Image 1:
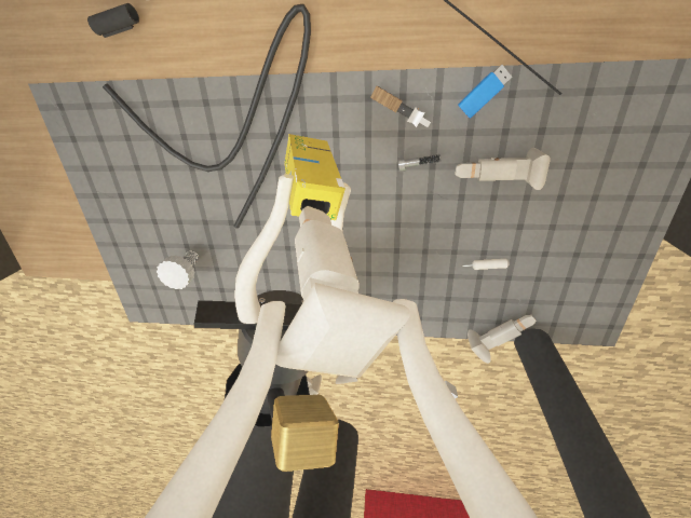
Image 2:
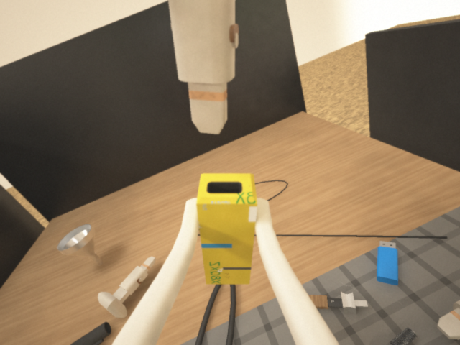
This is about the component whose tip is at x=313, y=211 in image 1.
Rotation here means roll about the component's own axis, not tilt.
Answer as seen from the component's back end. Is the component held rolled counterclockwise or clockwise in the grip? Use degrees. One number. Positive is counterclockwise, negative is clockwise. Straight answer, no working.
-28
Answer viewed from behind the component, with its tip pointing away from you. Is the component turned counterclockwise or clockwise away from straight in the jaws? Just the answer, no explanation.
clockwise
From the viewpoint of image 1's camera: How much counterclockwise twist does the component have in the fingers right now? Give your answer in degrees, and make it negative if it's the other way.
-28
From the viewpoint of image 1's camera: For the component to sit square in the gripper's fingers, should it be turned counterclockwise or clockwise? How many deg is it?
28 deg counterclockwise
